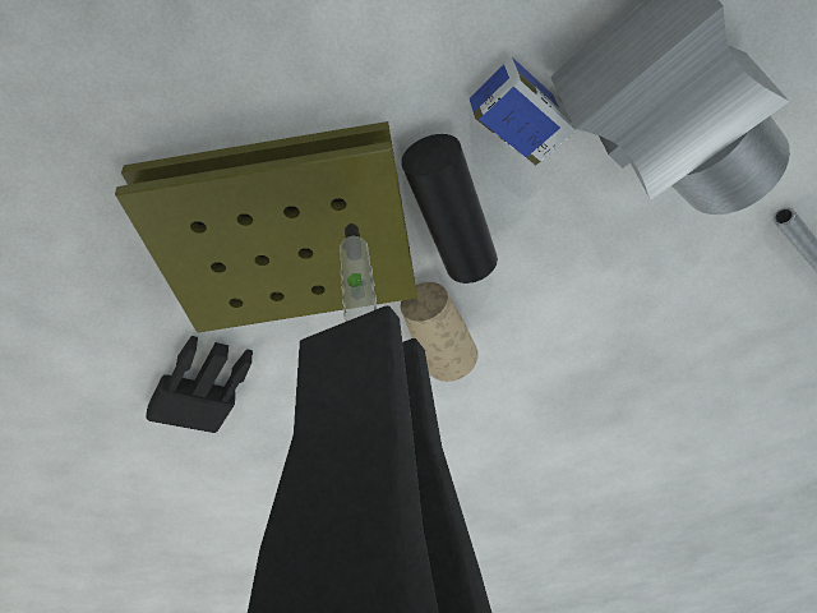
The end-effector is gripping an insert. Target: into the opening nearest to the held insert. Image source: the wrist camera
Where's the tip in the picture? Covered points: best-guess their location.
(351, 227)

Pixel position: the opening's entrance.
(338, 204)

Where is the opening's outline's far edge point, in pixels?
(338, 210)

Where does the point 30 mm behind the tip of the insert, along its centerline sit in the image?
(359, 295)

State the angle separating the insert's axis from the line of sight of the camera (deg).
34 degrees

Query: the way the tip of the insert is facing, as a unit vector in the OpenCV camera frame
[-0.13, -0.65, 0.75]

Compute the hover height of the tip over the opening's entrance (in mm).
10.2 mm

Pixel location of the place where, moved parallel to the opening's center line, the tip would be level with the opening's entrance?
(350, 203)

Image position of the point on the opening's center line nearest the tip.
(339, 228)

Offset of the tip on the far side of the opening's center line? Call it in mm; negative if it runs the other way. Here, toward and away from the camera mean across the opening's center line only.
-0.1

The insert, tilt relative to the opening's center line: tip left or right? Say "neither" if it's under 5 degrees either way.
neither

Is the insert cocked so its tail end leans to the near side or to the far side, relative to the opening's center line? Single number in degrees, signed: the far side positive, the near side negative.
-8

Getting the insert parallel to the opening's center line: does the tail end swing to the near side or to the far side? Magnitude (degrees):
far side, 8 degrees
